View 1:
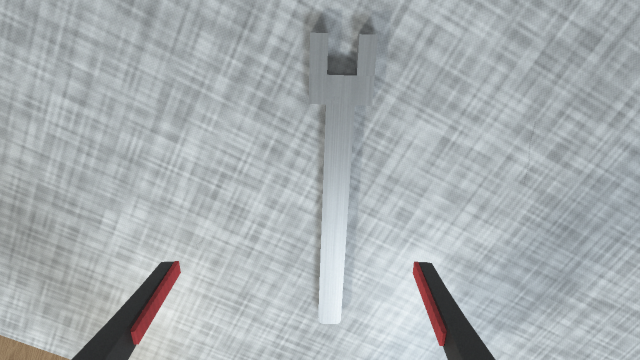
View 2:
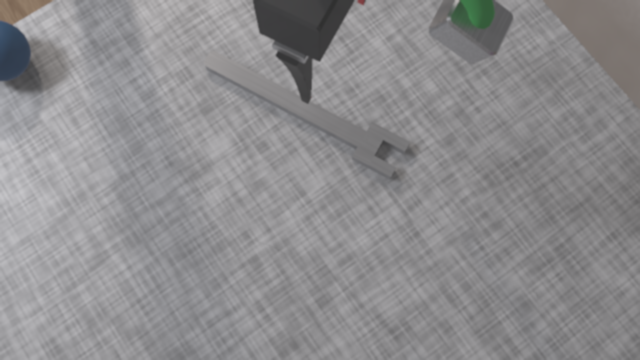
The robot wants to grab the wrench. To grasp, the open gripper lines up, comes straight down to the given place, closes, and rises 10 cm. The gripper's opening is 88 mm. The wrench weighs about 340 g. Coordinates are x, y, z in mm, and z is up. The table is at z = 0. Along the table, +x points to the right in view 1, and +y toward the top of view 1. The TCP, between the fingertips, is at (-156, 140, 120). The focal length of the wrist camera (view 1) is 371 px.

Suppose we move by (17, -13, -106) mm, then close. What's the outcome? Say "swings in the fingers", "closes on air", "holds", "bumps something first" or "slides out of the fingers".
closes on air
